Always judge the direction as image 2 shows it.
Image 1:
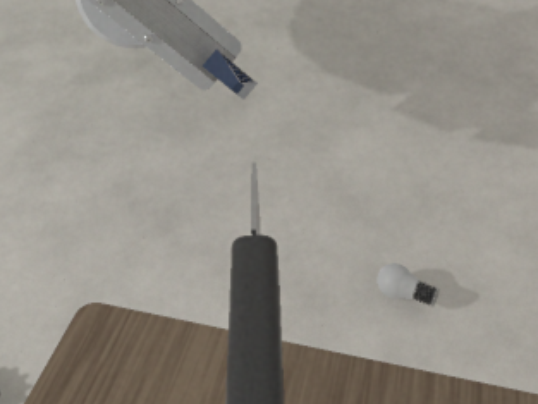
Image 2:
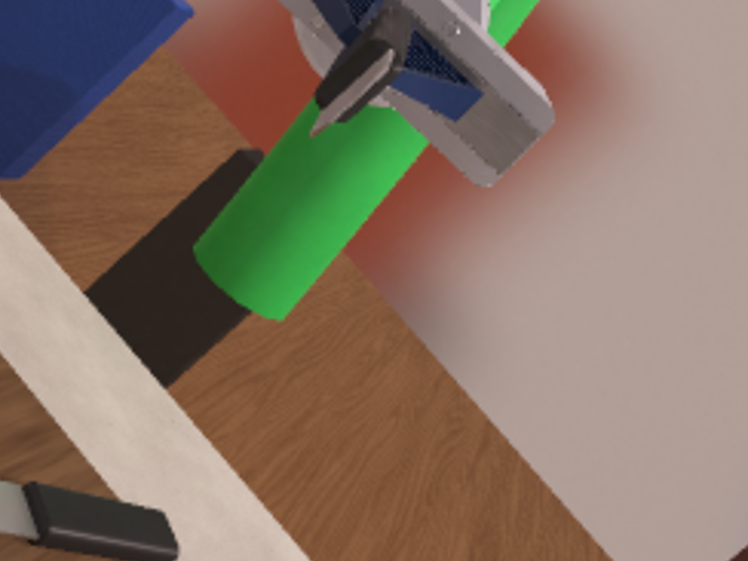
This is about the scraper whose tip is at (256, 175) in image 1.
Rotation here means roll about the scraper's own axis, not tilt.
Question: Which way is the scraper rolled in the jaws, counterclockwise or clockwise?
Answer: Clockwise
